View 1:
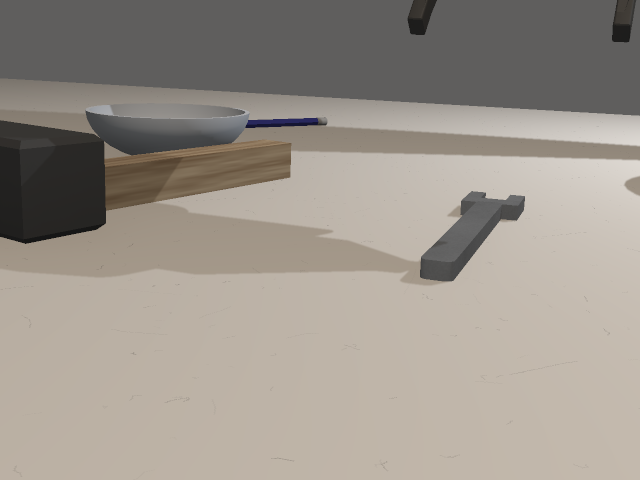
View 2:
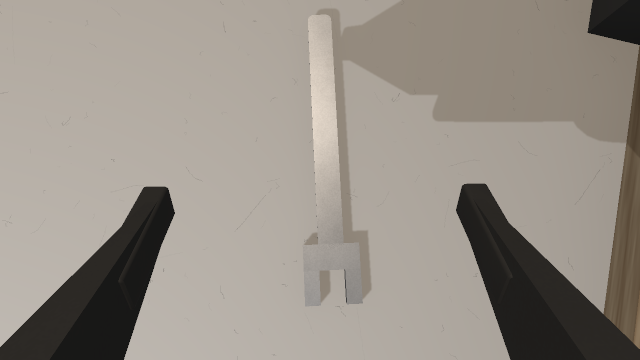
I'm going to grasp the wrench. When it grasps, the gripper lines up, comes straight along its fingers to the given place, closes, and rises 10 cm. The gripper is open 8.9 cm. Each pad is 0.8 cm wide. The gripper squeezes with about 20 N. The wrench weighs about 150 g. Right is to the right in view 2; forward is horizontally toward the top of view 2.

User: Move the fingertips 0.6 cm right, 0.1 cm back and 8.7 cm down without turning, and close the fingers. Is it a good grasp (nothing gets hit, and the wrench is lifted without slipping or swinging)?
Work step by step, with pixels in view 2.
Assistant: Open fingertips: (242, 220) and (412, 218)
Their height above the table: 0.7 cm
Way in: clear.
The fingers overlap it by 0.5 cm from their tips.
Width at the pads: 1.3 cm
Once gripped, the pads press on it head-on.
Weight: about 150 g
Center of mass: (326, 166)
The pads can hold that.
Answer: Yes.

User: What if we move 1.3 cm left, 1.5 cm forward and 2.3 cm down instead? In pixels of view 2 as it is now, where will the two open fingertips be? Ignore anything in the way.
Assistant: (161, 166) and (399, 164)
